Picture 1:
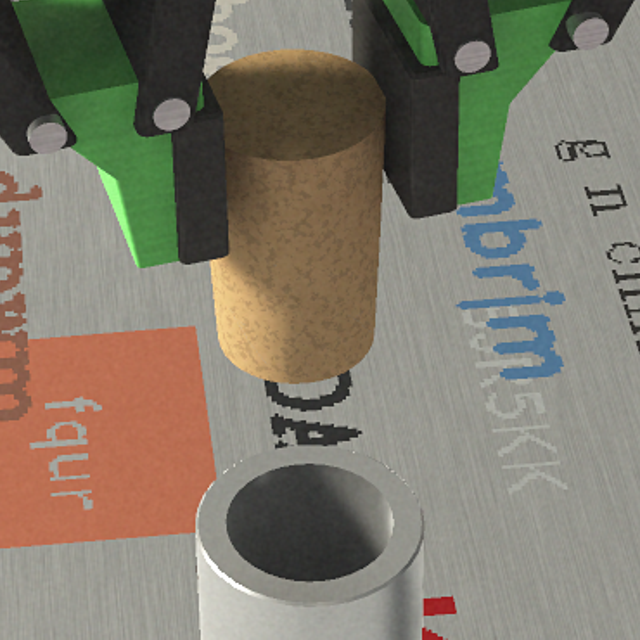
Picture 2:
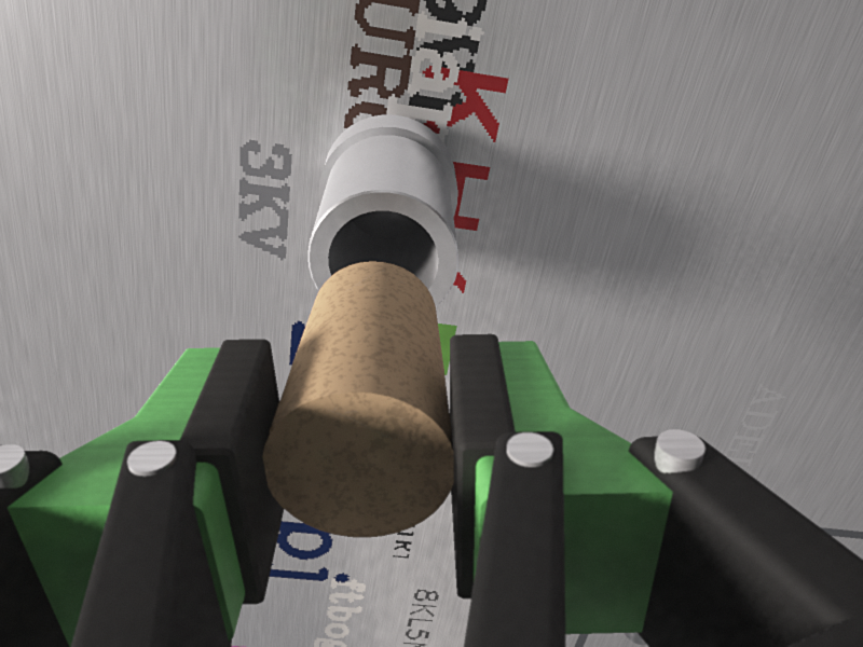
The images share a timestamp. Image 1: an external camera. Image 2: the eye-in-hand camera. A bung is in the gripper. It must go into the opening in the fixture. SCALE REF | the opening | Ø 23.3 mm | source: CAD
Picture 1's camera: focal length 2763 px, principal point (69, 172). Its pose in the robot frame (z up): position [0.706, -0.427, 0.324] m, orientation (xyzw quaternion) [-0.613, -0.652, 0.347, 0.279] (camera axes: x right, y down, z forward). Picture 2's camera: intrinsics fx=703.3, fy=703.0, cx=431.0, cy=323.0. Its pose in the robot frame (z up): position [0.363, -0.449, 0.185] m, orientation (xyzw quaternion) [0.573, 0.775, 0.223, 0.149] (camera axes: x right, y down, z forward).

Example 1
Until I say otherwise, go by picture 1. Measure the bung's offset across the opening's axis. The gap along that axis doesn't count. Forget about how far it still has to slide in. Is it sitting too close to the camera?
No

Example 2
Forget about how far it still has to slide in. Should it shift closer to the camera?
Yes
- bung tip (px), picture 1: (296, 331)
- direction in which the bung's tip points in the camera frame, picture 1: [0.07, 0.80, 0.60]
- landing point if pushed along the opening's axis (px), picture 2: (381, 241)
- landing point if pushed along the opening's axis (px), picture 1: (298, 498)
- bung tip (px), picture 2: (375, 316)
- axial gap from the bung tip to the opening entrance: 3.09 cm
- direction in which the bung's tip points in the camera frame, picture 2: [-0.02, -0.51, 0.86]
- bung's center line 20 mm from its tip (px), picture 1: (293, 214)

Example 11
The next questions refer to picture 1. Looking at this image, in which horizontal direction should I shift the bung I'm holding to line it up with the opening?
To the right.
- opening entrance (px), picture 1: (309, 521)
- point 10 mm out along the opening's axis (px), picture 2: (381, 284)
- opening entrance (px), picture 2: (383, 262)
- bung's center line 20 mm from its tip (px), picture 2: (368, 385)
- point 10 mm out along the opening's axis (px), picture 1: (308, 469)
